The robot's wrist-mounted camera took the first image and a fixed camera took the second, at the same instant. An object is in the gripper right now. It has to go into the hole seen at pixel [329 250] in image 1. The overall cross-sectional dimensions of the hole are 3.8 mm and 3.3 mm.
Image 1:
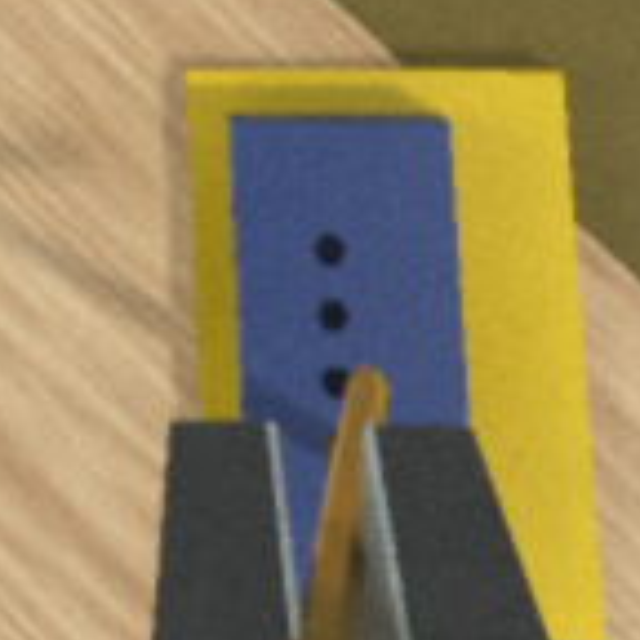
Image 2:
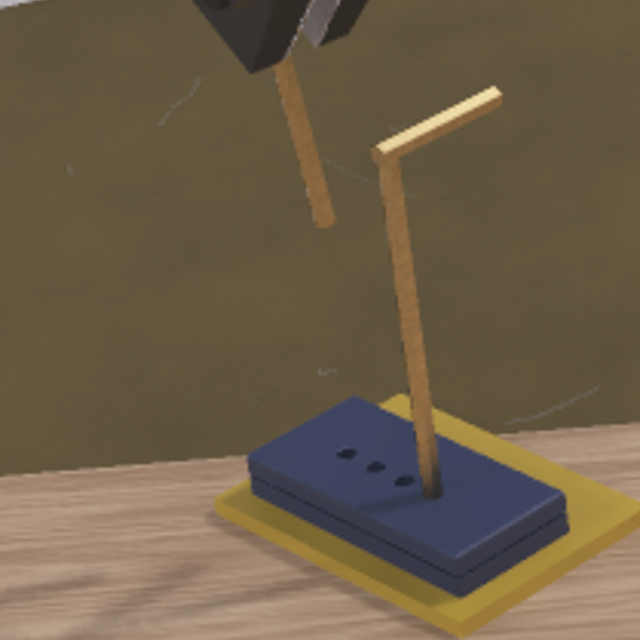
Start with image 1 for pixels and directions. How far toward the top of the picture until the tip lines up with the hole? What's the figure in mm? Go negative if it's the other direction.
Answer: 3.3
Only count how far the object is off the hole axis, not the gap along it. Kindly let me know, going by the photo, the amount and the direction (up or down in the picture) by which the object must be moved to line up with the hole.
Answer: Up, 3.3 mm
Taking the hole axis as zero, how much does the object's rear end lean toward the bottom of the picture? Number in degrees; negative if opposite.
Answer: 0
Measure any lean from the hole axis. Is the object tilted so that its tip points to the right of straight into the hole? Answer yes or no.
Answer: yes
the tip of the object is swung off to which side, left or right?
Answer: right
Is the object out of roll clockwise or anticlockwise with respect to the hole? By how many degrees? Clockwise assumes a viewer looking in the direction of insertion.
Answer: Unclear from this view: probably between 15° clockwise and 17° anticlockwise. I'd look again from closer, or from another side.
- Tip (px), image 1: (368, 385)
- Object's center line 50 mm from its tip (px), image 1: (335, 583)
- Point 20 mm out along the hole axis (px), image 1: (343, 288)
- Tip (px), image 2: (326, 223)
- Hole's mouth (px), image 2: (347, 453)
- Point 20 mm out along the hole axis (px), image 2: (331, 347)
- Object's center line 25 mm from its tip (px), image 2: (288, 86)
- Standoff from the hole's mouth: 43.5 mm
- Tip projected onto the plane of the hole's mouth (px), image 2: (361, 459)
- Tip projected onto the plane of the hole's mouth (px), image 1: (332, 281)
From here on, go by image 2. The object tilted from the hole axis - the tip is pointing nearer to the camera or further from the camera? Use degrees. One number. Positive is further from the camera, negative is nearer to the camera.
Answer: 4
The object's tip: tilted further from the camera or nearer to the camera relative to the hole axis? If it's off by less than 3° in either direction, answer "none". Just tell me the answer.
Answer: Further
